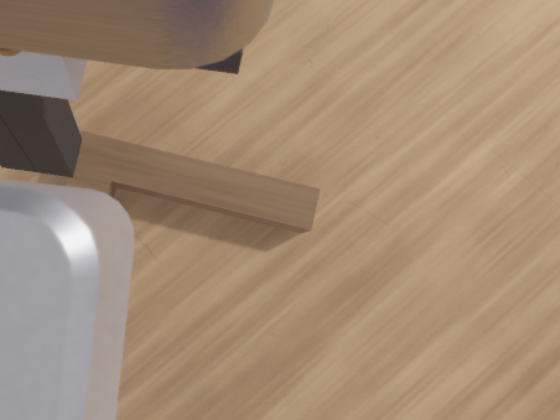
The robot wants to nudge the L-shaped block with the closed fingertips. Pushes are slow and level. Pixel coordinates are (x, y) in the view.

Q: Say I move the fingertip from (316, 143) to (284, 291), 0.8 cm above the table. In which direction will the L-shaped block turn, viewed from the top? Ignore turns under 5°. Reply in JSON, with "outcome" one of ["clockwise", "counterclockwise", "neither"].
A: {"outcome": "clockwise"}
